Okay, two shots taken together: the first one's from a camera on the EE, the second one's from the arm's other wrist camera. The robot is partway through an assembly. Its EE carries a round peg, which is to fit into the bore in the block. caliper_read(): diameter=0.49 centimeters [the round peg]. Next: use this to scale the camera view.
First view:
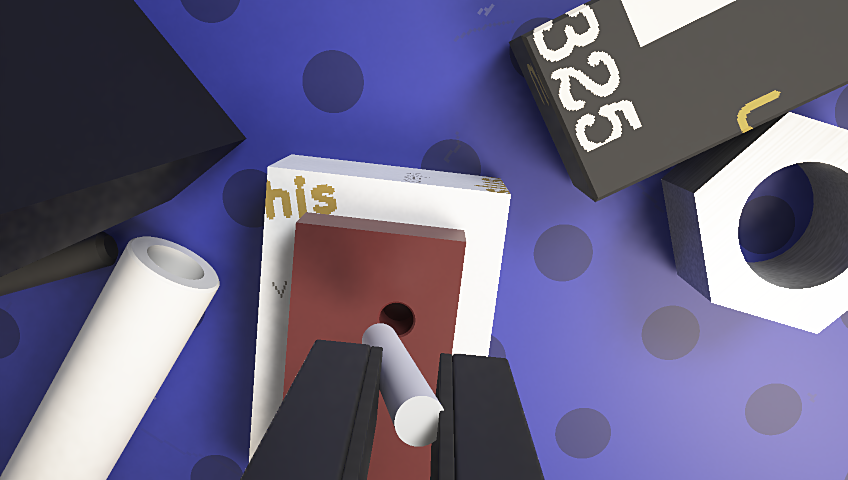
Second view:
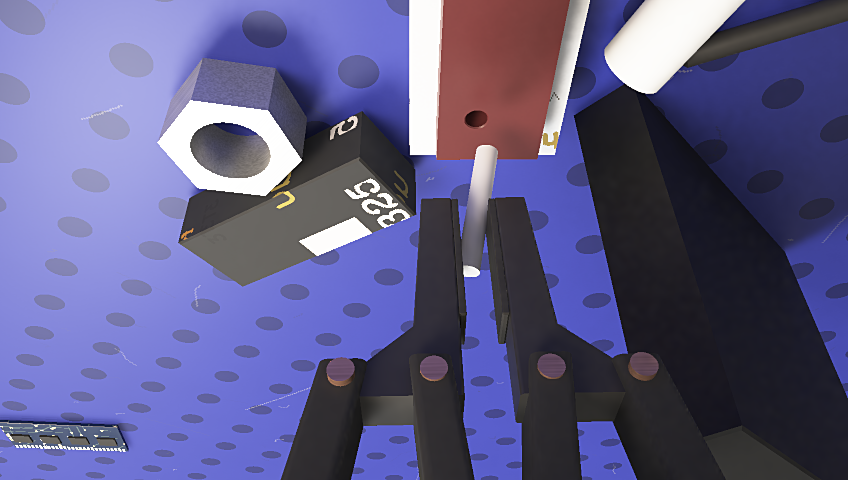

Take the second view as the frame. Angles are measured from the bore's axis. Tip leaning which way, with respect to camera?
Toward the camera.

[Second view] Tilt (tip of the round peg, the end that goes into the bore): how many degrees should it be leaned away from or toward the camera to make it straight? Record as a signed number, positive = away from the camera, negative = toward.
6.5°

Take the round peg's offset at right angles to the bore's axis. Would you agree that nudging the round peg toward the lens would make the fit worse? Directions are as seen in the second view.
No

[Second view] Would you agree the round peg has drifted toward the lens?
No

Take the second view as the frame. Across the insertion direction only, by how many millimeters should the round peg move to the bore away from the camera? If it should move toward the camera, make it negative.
-0.6 mm

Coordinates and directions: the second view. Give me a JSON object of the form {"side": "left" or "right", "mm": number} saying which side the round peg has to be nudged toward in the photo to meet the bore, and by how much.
{"side": "left", "mm": 1.7}

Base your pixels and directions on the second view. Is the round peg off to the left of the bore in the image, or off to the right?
It's off to the right.

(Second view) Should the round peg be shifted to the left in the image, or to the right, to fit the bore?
It should be shifted to the left.

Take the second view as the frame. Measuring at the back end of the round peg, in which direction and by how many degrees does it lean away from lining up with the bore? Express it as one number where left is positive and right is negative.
+12.0°

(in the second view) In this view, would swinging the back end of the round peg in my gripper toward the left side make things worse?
Yes
